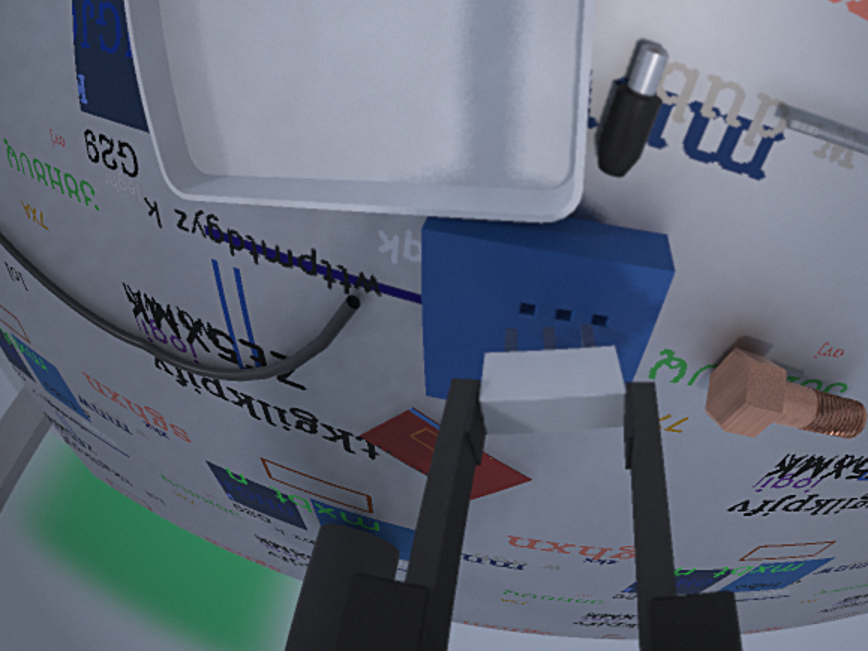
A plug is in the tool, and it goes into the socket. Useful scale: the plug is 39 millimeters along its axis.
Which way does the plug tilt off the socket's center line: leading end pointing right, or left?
Left

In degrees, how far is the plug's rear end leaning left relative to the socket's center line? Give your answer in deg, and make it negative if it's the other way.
-5

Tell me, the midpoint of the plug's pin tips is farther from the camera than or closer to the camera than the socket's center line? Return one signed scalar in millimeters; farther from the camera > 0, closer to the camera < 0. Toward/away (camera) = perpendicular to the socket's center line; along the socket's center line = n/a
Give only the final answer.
2.4

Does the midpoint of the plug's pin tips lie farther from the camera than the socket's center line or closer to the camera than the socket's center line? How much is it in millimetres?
Farther, 2.4 mm

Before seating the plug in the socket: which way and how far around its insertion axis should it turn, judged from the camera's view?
clockwise 11°

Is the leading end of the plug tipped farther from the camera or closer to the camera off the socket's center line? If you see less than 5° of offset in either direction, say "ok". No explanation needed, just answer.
Farther

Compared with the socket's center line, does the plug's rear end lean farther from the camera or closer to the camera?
Closer
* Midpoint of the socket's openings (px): (563, 316)
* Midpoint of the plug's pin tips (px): (549, 331)
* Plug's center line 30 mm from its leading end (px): (552, 393)
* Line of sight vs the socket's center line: 43°
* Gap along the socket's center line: 5.0 mm
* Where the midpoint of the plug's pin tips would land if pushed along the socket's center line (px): (550, 320)
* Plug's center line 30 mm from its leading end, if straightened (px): (542, 405)
